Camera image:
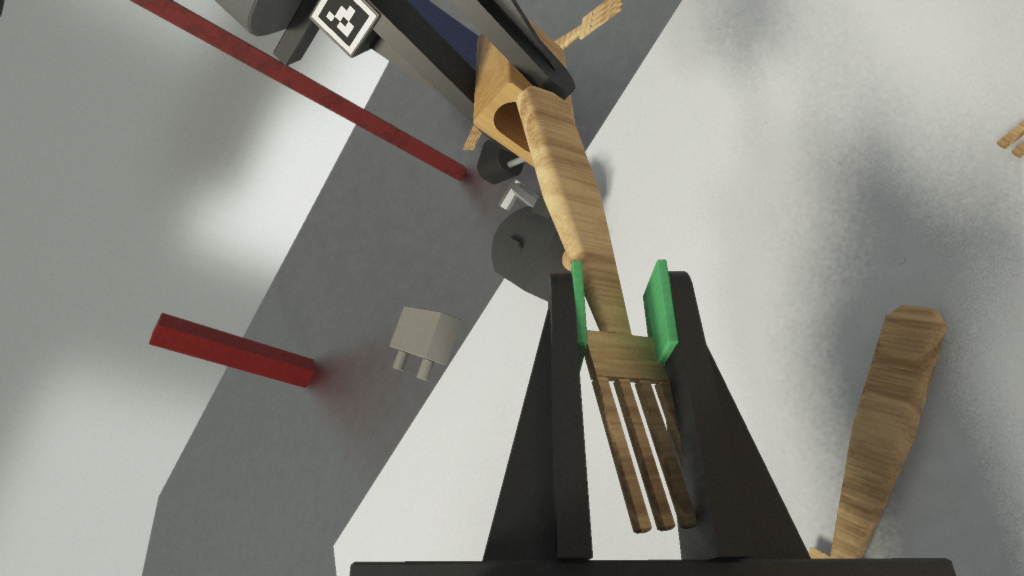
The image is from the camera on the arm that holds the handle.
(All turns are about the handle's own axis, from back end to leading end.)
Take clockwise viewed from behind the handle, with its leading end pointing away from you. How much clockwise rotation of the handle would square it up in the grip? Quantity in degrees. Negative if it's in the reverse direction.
-29

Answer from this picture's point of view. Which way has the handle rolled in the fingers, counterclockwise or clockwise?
clockwise
